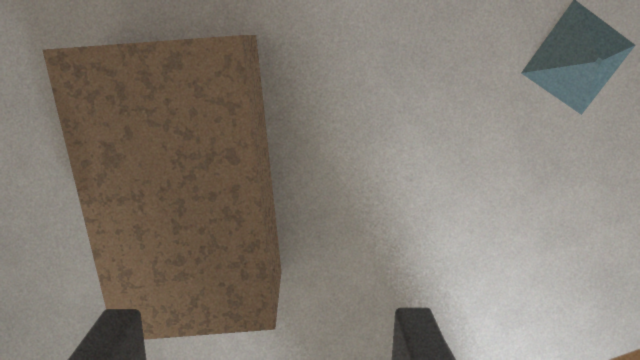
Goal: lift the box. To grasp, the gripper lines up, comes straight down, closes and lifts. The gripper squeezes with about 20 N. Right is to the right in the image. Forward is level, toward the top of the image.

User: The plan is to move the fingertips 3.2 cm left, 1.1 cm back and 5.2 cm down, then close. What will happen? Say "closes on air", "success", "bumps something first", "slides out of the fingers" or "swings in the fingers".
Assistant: success

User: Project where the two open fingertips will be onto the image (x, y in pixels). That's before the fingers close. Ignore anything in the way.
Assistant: [110, 281] and [287, 280]

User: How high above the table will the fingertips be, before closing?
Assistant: 1.9 cm
